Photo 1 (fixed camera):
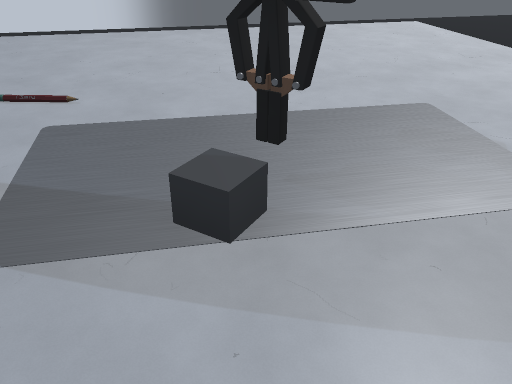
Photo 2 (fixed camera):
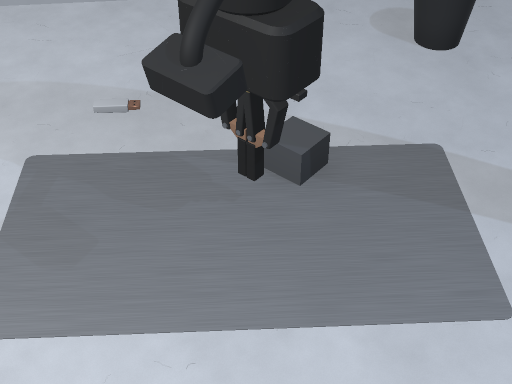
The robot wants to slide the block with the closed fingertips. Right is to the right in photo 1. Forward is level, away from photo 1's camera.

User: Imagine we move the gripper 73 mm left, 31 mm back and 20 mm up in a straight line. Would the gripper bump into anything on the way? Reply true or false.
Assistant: false
